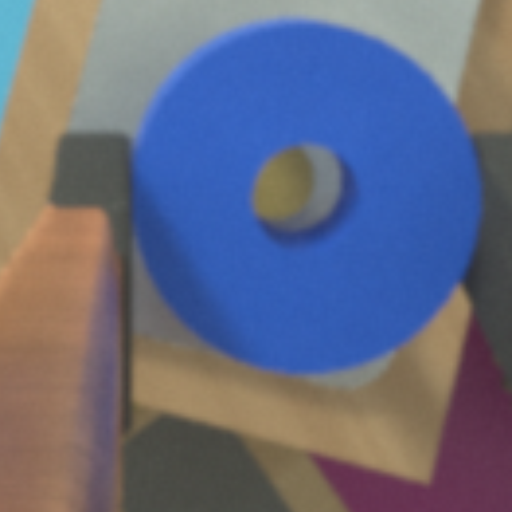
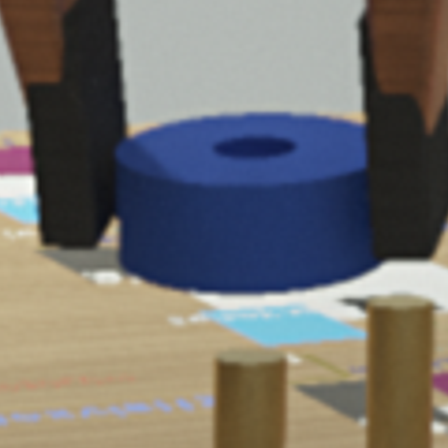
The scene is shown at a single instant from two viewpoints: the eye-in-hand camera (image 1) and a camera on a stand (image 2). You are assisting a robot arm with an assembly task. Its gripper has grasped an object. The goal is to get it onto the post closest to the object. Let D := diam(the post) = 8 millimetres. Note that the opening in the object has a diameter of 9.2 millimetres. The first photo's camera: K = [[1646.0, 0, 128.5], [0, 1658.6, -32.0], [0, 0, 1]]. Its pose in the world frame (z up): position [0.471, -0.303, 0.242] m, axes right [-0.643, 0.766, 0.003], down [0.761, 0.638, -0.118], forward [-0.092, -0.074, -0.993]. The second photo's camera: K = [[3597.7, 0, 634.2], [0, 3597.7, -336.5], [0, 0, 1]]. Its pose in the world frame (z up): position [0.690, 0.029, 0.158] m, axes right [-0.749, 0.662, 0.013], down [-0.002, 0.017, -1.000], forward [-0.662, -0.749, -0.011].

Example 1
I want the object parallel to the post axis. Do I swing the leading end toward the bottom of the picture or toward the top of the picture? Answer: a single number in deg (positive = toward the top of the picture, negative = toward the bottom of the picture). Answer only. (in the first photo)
-7

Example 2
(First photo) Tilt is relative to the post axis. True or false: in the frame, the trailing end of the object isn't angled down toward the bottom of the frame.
False

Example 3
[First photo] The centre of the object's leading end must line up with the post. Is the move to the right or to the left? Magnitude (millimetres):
0.5 mm left
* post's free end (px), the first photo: (274, 178)
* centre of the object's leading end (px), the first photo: (291, 180)
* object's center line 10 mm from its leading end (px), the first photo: (303, 195)
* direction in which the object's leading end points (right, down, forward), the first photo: [-0.01, 0.00, 1.00]
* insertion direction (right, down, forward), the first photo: [0.00, 0.12, 0.99]
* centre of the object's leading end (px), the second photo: (256, 255)
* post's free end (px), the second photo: (250, 355)
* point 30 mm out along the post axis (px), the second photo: (253, 80)
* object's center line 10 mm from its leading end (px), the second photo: (255, 165)
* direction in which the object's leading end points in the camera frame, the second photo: [0.00, 0.99, 0.13]
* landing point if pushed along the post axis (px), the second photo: (255, 356)
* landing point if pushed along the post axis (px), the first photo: (280, 179)
